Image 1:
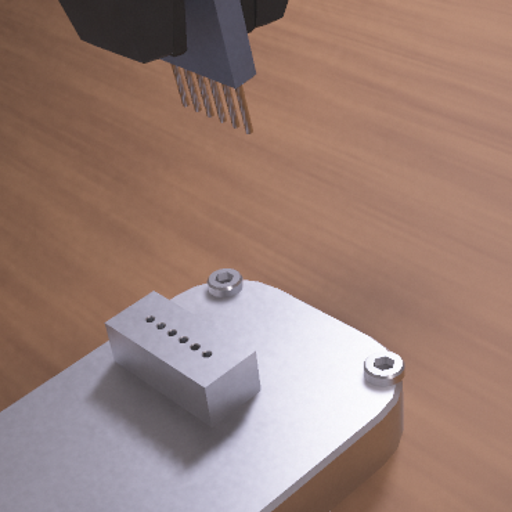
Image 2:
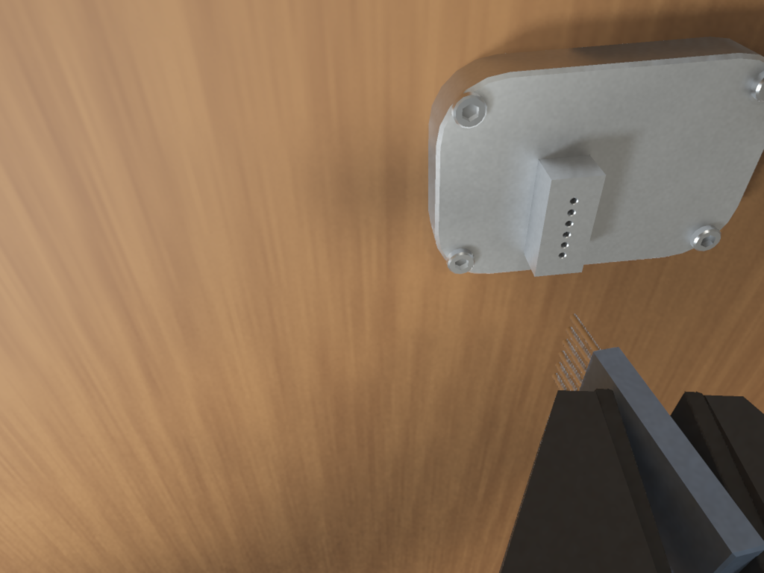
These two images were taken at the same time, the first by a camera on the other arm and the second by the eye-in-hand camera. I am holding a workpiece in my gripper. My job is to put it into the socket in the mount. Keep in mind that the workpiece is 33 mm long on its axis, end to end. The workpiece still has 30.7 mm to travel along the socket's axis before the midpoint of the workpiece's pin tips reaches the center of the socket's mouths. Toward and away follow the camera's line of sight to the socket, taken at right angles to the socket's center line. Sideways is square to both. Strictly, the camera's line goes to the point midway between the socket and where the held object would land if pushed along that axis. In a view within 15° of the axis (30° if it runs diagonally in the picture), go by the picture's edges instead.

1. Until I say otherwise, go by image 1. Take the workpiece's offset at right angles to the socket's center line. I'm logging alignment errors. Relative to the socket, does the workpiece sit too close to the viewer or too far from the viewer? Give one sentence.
It sits too far from the viewer.

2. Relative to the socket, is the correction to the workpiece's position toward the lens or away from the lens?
Toward the lens

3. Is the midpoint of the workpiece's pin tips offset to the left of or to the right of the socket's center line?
right

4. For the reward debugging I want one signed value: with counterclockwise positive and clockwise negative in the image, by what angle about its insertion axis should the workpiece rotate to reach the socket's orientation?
2°

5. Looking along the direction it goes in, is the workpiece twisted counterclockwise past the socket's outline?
No.

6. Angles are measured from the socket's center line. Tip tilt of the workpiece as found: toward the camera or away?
As found, the tip is tilted 4° away from the camera.

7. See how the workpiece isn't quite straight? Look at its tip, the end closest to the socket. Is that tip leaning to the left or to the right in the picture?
Right

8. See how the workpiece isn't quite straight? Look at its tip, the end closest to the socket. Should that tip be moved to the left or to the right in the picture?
Left
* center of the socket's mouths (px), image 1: [177, 336]
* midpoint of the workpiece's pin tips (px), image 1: [217, 117]
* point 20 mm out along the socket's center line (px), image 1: [155, 222]
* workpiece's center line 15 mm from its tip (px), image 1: [189, 14]
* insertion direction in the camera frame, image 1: [0.15, 0.76, 0.63]
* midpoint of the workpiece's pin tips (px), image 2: [563, 347]
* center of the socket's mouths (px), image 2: [567, 229]
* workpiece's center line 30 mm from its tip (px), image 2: [694, 552]
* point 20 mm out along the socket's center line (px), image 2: [609, 298]
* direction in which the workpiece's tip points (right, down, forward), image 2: [-0.21, -0.64, 0.74]
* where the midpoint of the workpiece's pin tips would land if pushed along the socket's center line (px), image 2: [508, 228]
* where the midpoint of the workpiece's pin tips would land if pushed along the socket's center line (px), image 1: [242, 300]

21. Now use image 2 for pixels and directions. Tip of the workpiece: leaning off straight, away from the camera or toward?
Toward

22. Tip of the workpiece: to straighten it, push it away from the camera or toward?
Away

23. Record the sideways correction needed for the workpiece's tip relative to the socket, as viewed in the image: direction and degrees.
Right, 6°

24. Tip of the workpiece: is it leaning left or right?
Left.
